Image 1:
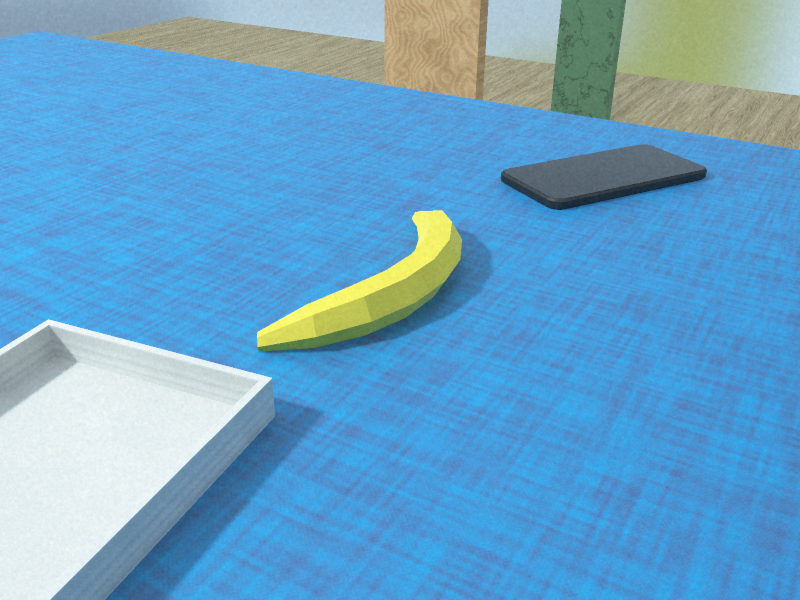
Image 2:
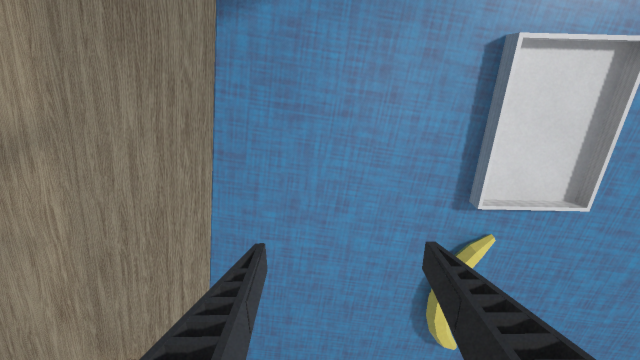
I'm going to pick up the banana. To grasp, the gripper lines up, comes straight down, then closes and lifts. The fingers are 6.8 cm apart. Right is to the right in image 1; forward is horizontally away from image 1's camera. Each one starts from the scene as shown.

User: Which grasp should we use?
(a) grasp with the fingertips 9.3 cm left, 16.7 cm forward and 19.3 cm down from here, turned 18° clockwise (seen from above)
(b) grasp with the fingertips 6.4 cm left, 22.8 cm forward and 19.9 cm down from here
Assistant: (b)

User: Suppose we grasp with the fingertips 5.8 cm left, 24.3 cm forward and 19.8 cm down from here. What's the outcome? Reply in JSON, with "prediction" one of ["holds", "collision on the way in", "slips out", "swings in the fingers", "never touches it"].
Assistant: {"prediction": "holds"}

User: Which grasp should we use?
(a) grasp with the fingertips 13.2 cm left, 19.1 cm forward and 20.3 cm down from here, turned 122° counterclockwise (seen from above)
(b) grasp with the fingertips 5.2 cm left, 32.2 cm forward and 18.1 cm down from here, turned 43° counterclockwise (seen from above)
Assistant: (a)

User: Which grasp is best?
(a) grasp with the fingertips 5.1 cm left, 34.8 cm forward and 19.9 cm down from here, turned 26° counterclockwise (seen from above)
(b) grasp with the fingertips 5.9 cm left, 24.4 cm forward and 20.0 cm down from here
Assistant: (b)

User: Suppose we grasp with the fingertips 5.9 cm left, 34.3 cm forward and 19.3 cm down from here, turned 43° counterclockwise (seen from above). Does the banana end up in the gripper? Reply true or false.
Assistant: false

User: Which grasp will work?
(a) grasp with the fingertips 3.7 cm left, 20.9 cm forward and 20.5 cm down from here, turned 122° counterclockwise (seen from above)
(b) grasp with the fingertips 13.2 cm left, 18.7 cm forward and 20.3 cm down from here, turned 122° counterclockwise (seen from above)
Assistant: (b)
